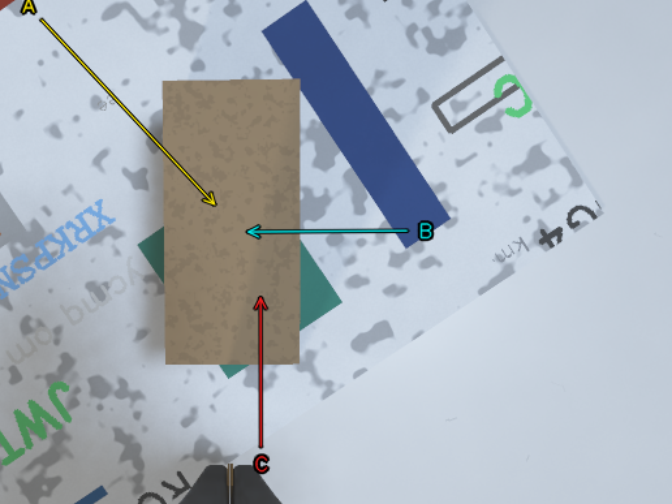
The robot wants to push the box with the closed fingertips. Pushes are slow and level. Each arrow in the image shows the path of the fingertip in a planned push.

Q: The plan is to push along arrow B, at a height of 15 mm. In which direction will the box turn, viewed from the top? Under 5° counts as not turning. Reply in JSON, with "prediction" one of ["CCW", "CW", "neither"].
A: {"prediction": "neither"}

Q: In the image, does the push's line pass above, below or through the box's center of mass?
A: Through it

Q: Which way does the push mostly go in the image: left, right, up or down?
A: left

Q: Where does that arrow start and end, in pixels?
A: From (407, 230) to (248, 231)
